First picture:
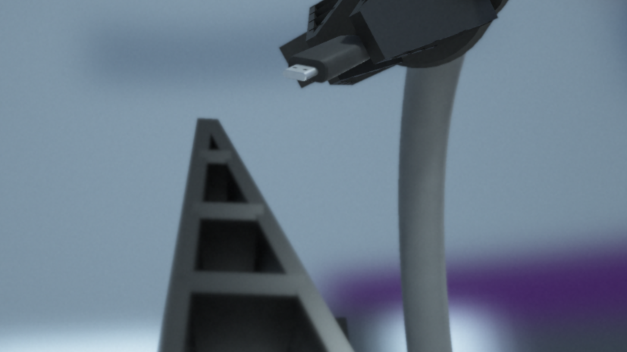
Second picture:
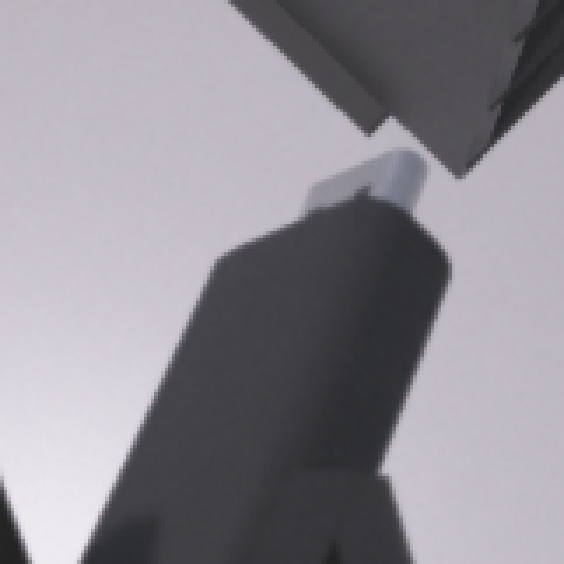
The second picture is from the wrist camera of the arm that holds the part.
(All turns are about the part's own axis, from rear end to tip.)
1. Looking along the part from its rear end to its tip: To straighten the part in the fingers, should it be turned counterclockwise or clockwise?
clockwise
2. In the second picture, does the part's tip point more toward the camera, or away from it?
away
